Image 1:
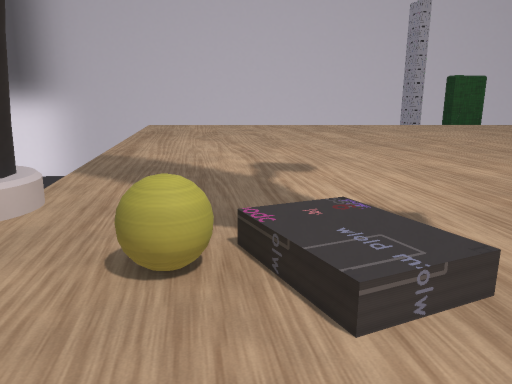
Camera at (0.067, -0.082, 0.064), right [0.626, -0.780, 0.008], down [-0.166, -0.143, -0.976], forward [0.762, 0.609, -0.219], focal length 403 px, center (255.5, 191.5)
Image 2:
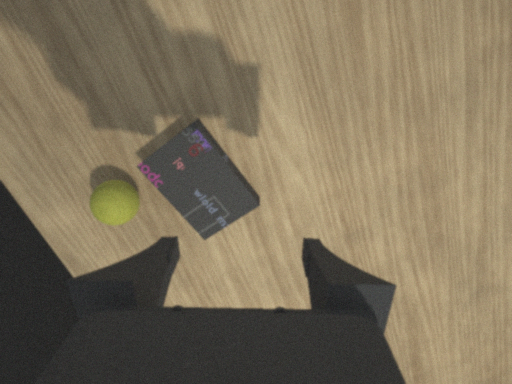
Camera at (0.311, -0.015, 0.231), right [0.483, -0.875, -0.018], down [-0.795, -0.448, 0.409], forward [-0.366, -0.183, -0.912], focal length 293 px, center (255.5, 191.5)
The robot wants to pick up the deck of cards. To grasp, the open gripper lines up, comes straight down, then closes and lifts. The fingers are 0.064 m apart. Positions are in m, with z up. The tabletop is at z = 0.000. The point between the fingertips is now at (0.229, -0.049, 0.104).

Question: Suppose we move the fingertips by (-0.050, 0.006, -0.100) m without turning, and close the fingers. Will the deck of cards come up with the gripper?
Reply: No

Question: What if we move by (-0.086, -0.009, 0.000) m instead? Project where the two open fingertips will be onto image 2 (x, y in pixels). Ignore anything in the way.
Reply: (139, 350) and (240, 352)

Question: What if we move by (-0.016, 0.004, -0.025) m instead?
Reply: (172, 239) and (276, 240)

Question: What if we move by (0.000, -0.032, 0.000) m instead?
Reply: (233, 270) and (352, 272)

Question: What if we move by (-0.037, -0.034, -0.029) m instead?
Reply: (215, 281) and (309, 283)

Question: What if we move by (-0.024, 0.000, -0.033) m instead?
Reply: (177, 244) and (275, 245)

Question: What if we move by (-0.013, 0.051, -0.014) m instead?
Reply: (91, 210) and (207, 212)
